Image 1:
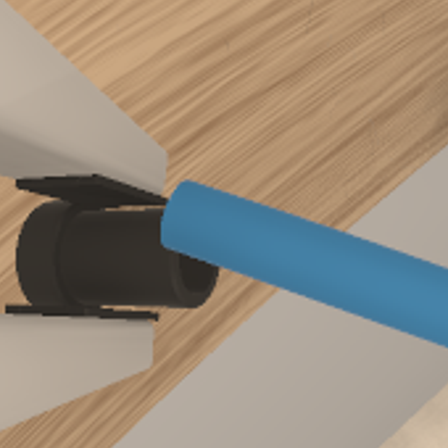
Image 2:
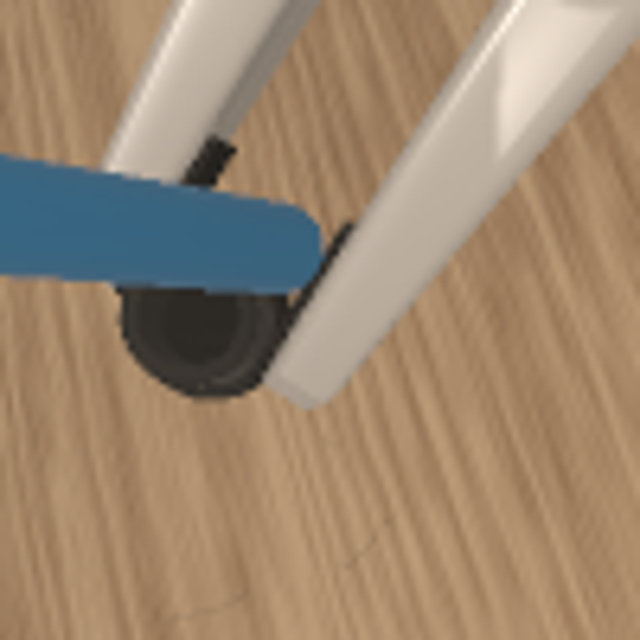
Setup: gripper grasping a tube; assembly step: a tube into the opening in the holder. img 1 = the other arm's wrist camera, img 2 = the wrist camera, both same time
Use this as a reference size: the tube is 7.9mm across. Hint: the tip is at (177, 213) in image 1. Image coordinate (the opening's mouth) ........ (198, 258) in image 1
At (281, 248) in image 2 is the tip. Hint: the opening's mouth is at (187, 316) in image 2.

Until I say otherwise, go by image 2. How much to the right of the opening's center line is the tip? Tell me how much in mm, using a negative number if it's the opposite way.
8.4
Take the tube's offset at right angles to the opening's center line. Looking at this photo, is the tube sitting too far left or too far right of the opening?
It's sitting too far right.
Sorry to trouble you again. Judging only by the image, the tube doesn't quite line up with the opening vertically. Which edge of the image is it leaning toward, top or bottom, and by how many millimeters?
Top, 5.7 mm
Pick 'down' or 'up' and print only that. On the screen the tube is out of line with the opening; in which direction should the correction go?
down
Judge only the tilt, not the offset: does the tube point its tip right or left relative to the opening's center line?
right
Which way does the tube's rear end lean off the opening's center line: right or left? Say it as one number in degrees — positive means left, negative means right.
20
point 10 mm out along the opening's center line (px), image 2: (172, 312)
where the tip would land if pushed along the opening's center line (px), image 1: (160, 214)
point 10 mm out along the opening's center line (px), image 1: (271, 259)
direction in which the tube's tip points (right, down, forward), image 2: [0.29, -0.04, 0.96]
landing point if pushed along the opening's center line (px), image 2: (283, 250)
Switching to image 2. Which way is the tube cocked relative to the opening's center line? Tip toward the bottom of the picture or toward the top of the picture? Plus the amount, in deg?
0 degrees
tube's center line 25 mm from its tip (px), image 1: (387, 286)
